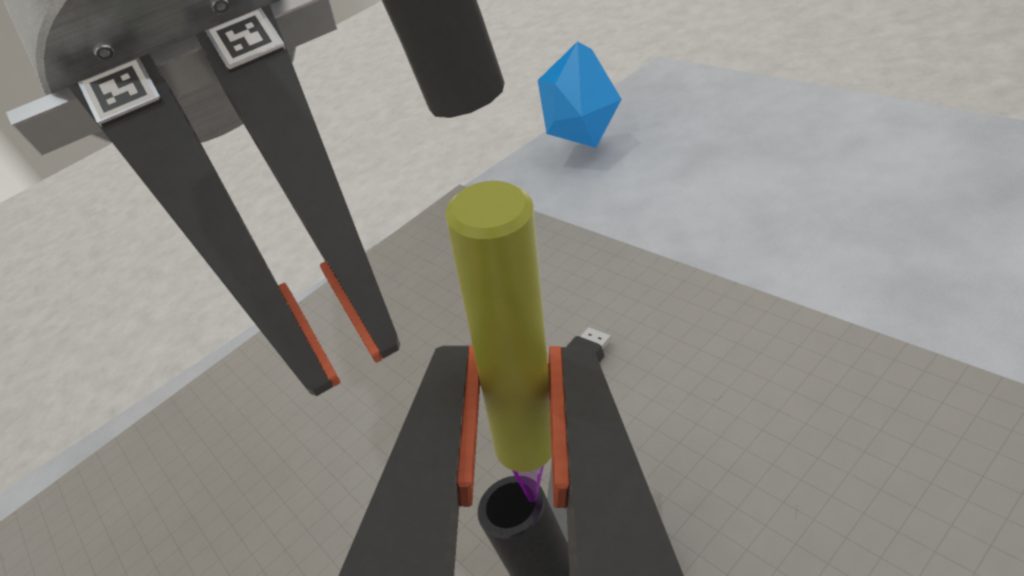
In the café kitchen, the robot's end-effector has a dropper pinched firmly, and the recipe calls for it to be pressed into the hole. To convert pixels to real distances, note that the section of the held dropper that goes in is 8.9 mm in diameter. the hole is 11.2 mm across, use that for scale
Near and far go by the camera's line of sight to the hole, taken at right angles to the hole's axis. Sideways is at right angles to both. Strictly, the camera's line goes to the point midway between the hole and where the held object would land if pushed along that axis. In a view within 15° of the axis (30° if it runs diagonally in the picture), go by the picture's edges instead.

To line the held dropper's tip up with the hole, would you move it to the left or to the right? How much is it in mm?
4.8 mm left

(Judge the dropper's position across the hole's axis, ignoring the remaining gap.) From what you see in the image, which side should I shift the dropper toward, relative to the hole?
The left

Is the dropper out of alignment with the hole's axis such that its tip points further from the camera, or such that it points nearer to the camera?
Further

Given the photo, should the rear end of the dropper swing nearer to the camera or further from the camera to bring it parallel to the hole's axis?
Further
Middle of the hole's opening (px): x=510, y=504
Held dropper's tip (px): x=532, y=498
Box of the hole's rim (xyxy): [485, 482, 535, 528]
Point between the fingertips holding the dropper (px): x=514, y=355
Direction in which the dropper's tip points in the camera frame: [0.09, 0.69, 0.72]

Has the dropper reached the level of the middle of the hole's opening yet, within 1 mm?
Yes
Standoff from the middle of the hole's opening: 0.3 mm
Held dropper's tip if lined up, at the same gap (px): x=510, y=503
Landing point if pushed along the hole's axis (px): x=532, y=499
